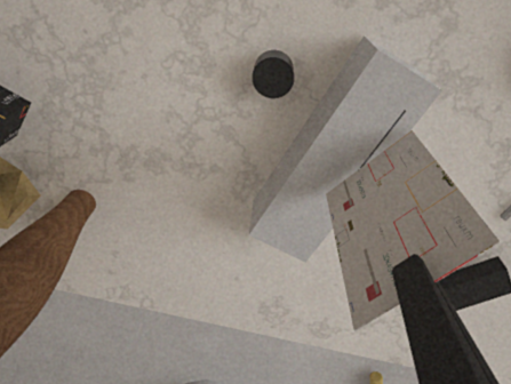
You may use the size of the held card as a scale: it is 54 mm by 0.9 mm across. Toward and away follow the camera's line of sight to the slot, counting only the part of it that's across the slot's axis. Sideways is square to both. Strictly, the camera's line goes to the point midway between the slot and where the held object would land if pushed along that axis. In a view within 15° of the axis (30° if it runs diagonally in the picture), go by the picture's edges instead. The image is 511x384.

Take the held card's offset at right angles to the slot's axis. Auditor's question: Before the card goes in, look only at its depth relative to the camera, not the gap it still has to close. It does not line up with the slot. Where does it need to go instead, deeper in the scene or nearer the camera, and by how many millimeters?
Nearer the camera, 3.1 mm
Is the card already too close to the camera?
No
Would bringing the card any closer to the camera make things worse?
No
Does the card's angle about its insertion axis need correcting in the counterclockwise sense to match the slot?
Yes.
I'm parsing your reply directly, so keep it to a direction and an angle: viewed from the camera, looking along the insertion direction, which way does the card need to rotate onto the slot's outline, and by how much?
counterclockwise 17.4°
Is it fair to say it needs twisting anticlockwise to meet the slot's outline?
Yes
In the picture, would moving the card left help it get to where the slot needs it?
No
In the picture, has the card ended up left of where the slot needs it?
Yes
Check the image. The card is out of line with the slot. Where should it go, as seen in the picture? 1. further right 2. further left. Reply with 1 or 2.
1
